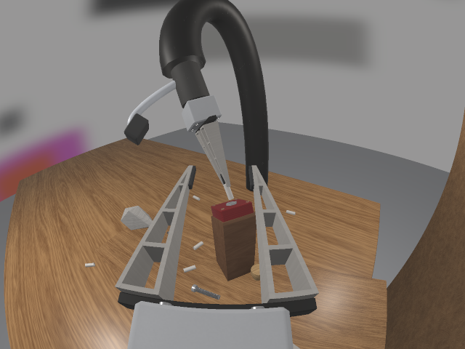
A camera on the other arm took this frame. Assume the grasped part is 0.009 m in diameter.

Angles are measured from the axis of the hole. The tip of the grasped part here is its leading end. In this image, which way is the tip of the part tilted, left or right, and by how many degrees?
Right, 8 degrees
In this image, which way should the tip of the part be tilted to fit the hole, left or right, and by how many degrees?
Left, 8 degrees
